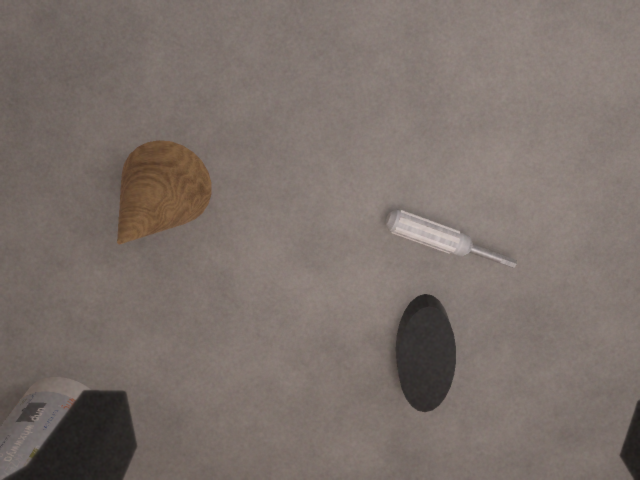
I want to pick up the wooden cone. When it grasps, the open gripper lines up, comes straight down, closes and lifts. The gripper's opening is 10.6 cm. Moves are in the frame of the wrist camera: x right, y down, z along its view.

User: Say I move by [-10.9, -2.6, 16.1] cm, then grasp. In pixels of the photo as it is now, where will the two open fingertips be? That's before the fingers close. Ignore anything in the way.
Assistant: [30, 264] and [235, 267]

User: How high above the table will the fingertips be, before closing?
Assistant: 5.4 cm

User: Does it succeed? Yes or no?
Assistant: No
